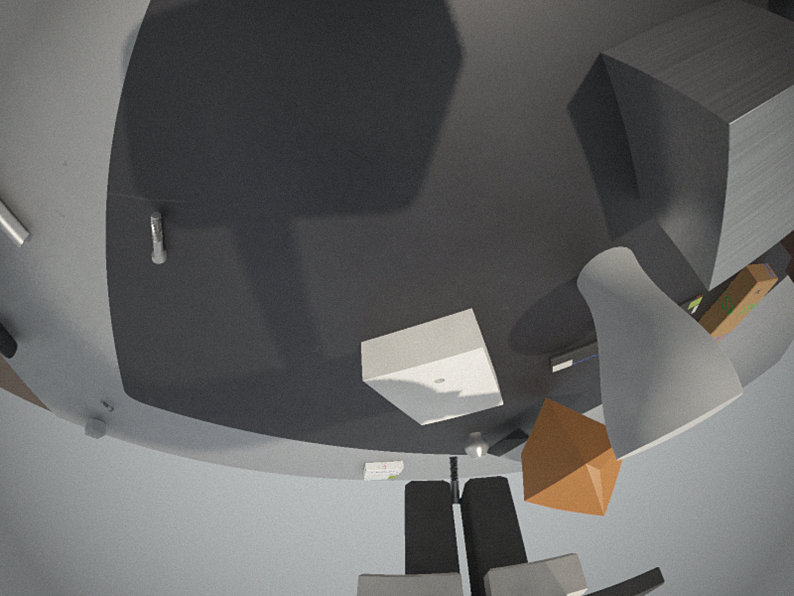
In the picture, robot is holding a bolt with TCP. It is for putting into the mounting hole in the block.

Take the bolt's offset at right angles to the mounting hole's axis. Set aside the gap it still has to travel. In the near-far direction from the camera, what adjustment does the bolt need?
Move it farther from the camera.

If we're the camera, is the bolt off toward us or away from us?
toward us

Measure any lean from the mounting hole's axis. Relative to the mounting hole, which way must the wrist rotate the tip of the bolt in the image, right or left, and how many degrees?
Left, 6 degrees
